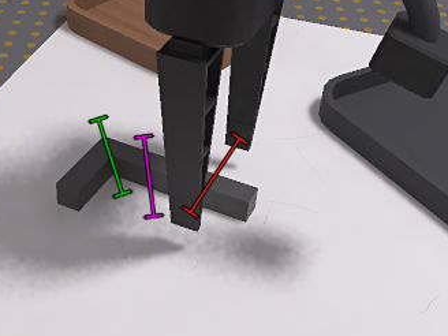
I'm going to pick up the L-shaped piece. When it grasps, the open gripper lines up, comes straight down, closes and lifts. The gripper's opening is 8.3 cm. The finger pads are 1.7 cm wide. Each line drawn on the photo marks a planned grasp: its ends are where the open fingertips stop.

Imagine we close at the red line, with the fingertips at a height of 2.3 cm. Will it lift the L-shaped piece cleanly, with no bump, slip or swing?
No.
